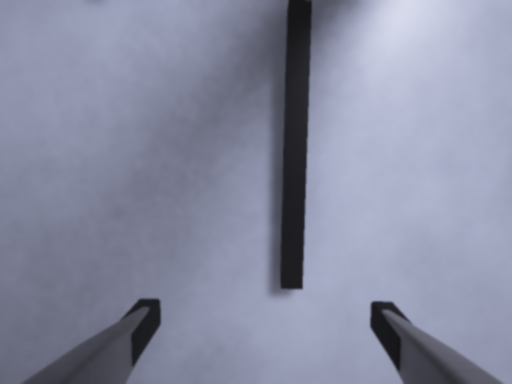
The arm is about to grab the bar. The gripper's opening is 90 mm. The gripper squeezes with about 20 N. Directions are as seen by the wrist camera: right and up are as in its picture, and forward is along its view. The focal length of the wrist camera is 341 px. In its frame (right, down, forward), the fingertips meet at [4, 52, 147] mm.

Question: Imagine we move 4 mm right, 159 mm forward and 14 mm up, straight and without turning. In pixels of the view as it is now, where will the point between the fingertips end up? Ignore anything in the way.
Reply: [264, 235]

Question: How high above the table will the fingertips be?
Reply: -8 mm

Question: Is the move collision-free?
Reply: No.

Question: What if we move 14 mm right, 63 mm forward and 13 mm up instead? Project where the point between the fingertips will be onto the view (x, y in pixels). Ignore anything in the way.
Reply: [284, 256]

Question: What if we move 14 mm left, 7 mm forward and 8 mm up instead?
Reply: [232, 288]
